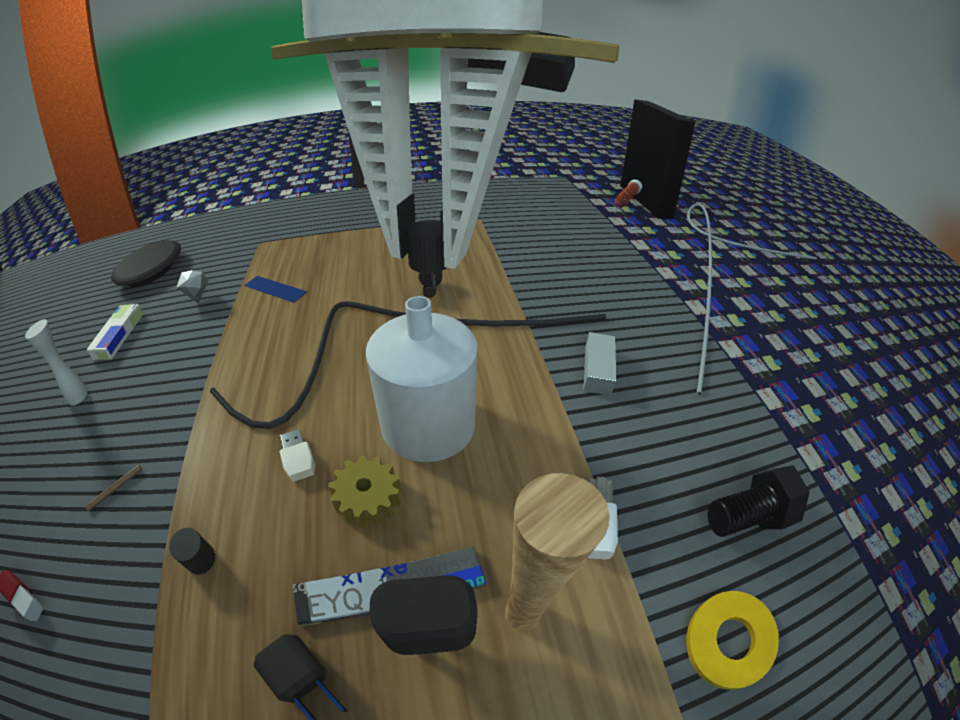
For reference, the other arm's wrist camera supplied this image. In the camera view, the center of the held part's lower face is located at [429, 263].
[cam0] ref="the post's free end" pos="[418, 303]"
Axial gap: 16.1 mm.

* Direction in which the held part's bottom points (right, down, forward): [-0.02, 0.76, 0.65]
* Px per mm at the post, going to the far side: 1.3
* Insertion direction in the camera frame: [-0.03, 0.74, 0.68]
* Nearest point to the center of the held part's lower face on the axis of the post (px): [415, 272]
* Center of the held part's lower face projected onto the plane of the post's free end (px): [431, 293]
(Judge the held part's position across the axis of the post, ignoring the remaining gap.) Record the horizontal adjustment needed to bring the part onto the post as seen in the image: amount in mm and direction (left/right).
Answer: 6.2 mm left
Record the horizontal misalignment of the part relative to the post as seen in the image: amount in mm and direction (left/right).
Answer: 6.2 mm right
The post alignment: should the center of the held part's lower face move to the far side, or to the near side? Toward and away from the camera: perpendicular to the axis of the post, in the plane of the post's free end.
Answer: Near side
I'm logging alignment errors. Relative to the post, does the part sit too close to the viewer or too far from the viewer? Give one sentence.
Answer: It sits too far from the viewer.
